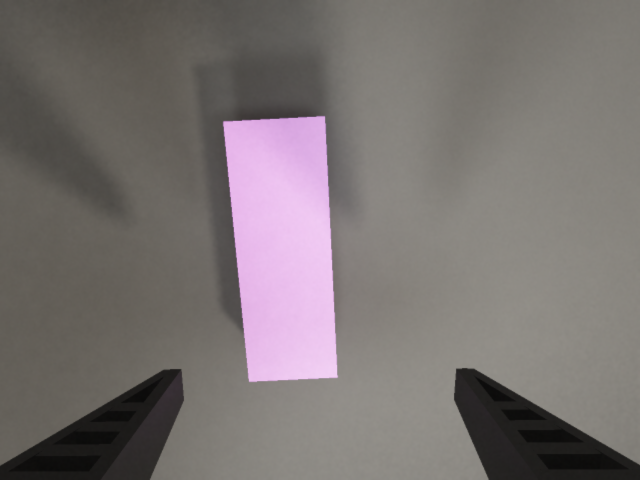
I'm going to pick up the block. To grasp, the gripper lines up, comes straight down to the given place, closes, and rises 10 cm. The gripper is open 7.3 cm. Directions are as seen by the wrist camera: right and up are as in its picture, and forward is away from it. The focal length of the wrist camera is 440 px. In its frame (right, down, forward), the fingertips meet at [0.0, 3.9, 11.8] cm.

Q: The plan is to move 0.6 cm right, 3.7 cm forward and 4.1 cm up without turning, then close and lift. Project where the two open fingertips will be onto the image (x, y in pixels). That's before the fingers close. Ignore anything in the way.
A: [232, 235] and [438, 234]

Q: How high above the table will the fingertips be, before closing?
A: 0.4 cm

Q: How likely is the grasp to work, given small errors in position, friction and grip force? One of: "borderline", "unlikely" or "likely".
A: likely

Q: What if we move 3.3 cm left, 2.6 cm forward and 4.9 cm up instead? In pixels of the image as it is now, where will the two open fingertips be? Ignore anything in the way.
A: [105, 208] and [328, 207]

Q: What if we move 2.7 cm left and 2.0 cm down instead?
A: [82, 461] and [354, 460]

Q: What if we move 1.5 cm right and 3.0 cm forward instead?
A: [255, 355] and [471, 354]

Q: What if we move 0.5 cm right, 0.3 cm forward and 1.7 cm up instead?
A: [205, 319] and [470, 318]
